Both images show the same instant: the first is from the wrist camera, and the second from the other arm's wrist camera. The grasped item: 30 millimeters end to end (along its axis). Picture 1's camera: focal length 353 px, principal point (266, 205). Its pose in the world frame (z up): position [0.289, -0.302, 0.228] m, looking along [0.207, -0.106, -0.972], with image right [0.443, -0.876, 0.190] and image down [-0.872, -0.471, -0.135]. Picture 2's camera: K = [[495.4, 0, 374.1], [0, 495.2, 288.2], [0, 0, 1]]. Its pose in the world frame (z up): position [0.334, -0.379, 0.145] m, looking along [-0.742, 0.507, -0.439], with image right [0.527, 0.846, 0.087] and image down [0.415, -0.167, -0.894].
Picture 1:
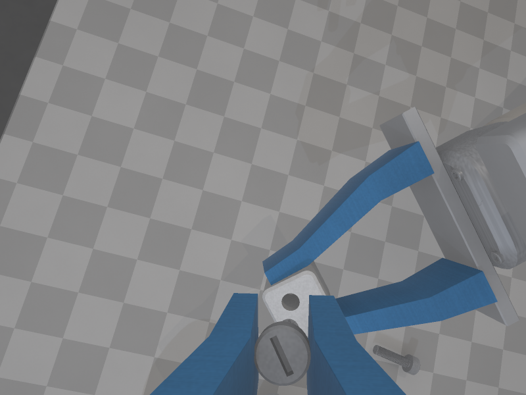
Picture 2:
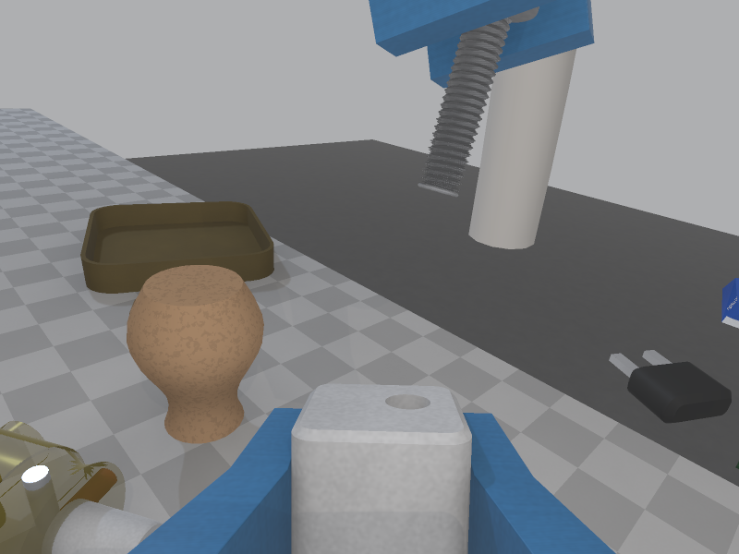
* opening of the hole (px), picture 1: (290, 302)
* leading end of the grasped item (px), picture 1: (288, 329)
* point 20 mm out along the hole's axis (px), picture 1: (289, 325)
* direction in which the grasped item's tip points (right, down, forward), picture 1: [0.11, 0.17, 0.98]
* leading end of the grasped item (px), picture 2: (437, 191)
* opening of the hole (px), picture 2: (407, 401)
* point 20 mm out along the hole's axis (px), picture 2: (410, 265)
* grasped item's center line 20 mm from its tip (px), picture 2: (482, 40)
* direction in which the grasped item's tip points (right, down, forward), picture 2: [-0.27, 0.94, 0.20]
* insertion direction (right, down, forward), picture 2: [-0.02, 0.99, 0.10]
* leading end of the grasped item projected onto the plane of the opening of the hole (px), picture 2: (431, 405)
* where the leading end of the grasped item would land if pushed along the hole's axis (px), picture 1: (290, 292)
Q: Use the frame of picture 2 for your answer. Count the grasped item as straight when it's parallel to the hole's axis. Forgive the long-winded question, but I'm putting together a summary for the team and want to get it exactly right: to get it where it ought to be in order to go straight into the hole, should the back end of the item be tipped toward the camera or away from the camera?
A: Away
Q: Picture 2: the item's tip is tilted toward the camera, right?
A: no
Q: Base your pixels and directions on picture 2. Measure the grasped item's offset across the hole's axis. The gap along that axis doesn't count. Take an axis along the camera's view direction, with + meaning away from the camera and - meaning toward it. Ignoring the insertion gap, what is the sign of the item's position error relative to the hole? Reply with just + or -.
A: -
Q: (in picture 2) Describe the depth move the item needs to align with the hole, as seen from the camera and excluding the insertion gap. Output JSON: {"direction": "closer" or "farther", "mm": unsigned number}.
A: {"direction": "farther", "mm": 1.3}
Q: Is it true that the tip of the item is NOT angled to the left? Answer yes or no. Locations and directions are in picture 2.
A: no
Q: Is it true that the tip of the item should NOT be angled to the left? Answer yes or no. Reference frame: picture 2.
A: yes
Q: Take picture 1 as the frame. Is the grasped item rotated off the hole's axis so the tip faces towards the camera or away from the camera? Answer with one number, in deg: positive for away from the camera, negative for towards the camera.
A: 16
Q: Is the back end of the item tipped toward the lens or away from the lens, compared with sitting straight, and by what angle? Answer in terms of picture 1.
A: Toward the lens, 16°
